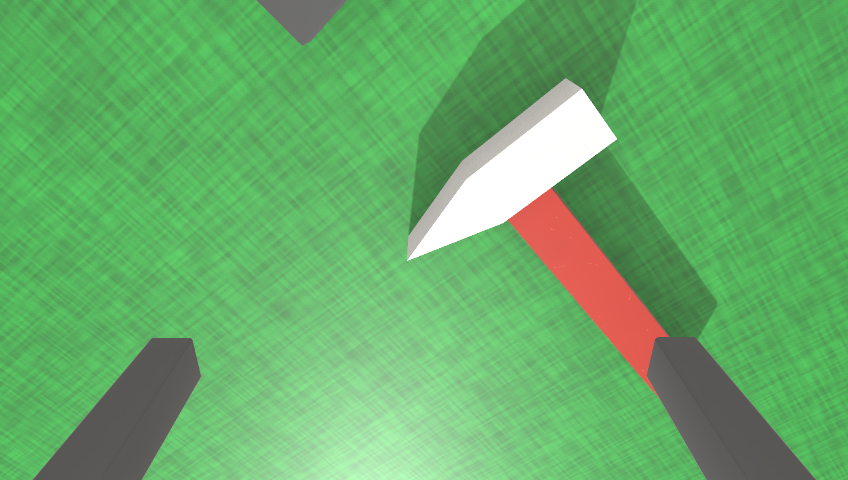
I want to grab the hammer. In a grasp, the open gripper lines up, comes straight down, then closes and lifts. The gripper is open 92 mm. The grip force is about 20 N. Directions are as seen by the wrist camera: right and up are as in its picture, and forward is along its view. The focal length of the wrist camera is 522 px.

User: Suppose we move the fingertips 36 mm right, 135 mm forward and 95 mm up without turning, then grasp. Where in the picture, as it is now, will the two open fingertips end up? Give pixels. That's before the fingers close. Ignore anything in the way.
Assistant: [402, 86] and [602, 86]

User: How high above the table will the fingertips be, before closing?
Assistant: 12 mm

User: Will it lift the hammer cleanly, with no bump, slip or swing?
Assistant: No.
